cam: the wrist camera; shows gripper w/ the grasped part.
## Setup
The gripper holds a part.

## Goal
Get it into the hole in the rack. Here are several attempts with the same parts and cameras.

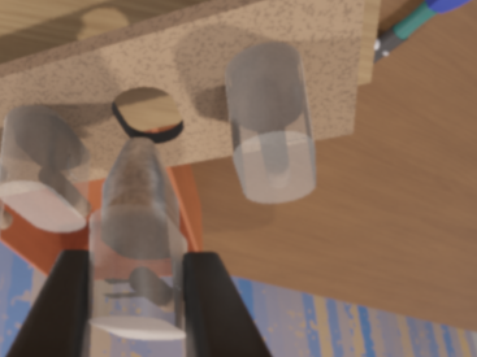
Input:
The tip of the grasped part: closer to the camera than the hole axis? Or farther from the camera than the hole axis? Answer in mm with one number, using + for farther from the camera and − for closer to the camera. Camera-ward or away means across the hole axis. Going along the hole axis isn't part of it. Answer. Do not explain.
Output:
-5
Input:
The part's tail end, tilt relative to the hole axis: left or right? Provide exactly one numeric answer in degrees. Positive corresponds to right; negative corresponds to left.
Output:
0
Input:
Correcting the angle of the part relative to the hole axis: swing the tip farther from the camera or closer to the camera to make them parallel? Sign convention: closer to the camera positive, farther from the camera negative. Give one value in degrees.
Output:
-3
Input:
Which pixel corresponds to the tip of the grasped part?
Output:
[142, 149]
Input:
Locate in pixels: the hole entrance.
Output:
[148, 118]

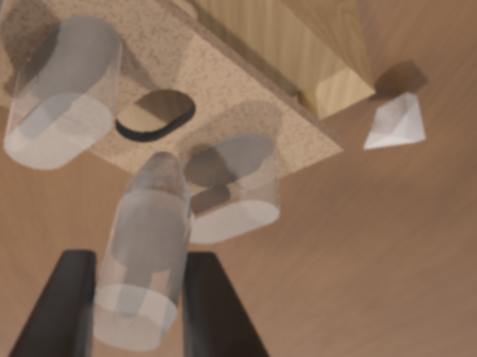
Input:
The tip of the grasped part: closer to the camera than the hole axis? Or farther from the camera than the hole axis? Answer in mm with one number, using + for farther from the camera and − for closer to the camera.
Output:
-3
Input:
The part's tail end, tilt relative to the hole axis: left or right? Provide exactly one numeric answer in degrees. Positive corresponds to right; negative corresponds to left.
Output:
-7
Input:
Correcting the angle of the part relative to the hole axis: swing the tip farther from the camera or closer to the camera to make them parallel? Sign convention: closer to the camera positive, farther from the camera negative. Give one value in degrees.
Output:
8
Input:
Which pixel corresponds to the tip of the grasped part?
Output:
[162, 167]
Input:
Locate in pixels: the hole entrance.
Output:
[154, 117]

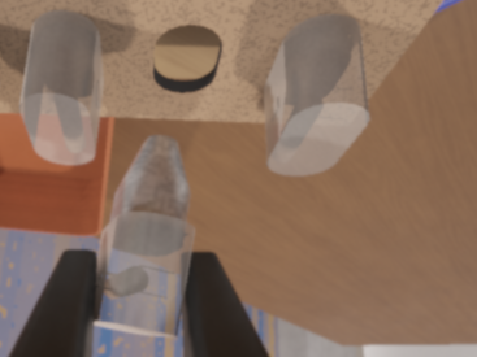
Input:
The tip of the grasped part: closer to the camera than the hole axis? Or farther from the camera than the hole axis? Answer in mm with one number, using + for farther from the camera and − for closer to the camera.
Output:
0
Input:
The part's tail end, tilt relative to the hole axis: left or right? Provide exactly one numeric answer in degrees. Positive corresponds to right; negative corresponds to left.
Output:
-6
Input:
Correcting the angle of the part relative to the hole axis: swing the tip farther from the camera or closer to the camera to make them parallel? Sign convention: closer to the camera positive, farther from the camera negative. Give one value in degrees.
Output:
-6
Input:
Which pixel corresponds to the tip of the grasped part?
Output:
[159, 145]
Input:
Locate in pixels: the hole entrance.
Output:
[186, 62]

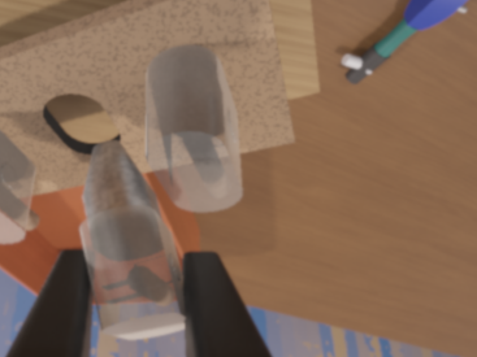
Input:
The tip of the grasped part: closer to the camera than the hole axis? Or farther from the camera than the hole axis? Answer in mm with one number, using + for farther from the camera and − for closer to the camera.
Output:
-4
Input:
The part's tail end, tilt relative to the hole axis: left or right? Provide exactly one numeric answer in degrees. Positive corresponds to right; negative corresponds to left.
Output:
15
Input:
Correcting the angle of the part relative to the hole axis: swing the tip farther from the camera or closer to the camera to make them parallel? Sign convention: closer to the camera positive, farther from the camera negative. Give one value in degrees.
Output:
-5
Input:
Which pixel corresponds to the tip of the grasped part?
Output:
[110, 152]
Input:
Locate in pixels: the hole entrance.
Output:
[82, 127]

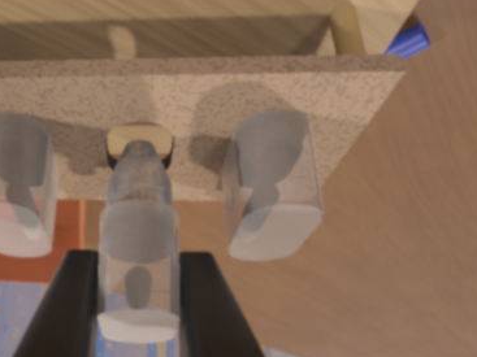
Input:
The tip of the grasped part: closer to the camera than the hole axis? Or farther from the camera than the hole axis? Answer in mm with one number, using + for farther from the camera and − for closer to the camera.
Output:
0
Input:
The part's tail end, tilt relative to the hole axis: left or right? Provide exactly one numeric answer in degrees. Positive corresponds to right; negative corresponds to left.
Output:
0
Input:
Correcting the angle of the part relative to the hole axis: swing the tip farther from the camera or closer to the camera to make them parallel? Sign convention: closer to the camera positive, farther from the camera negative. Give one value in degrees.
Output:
0
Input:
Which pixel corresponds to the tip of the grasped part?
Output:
[139, 153]
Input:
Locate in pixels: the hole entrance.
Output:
[139, 152]

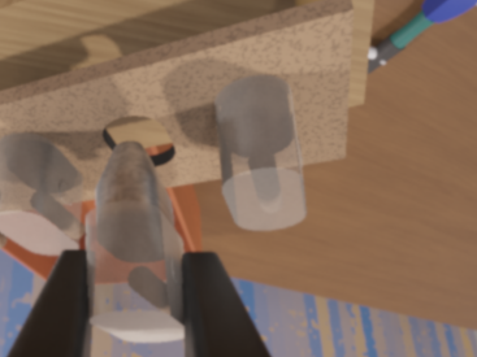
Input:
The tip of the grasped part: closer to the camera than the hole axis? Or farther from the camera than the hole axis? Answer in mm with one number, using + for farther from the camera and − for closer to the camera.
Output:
-5
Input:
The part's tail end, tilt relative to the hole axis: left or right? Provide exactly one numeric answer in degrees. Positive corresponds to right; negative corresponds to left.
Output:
4
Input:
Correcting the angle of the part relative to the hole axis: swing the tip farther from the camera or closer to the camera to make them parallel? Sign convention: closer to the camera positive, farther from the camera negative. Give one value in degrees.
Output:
1
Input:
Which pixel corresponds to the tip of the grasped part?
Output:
[131, 153]
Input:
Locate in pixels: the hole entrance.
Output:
[139, 144]

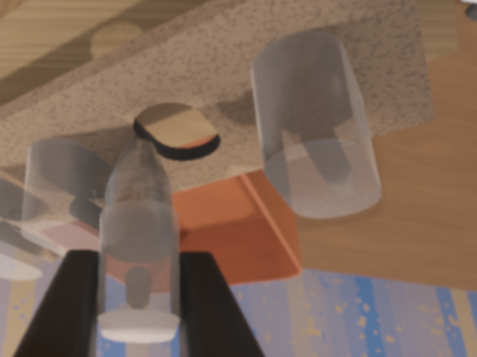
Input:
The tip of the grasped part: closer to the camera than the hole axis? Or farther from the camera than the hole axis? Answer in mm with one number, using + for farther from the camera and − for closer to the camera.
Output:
4
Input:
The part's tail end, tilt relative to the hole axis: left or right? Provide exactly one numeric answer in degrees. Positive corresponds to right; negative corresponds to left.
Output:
0
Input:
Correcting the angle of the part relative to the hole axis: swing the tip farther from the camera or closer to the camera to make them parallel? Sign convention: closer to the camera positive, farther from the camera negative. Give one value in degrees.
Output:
0
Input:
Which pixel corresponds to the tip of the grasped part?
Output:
[139, 152]
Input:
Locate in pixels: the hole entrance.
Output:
[177, 134]
